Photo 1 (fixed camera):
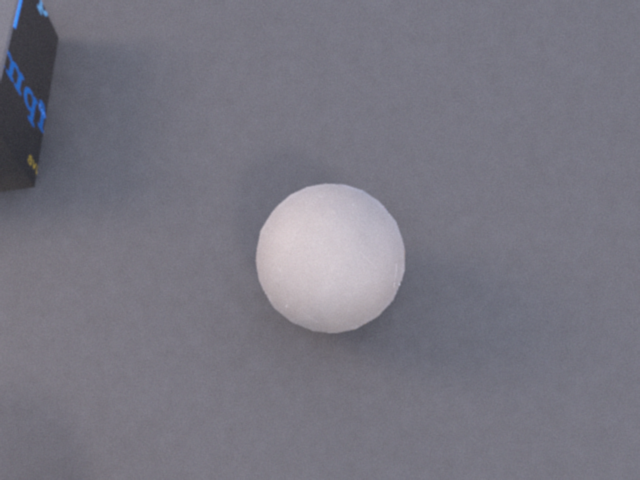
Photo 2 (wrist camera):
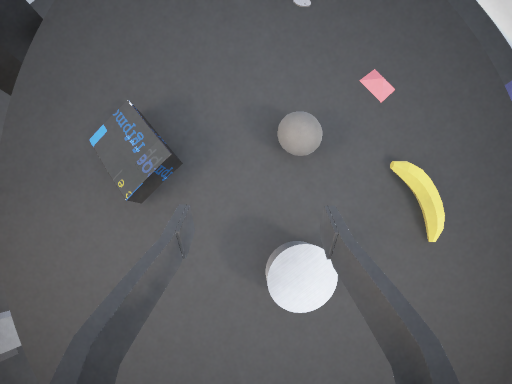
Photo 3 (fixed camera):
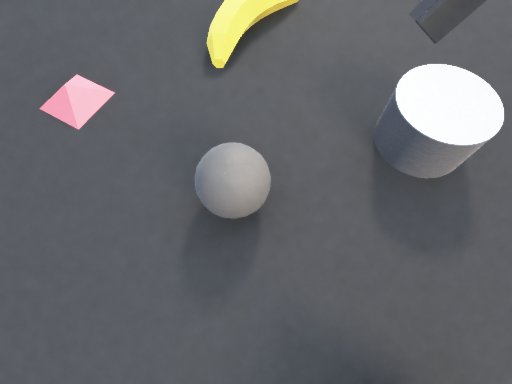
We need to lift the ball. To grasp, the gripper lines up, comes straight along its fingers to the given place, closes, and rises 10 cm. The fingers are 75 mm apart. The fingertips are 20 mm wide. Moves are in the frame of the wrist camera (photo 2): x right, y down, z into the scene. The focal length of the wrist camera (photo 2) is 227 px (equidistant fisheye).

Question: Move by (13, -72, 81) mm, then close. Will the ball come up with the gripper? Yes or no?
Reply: No

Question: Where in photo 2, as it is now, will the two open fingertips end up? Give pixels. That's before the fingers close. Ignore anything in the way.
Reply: (231, 132) and (309, 133)

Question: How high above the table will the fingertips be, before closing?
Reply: 29 mm
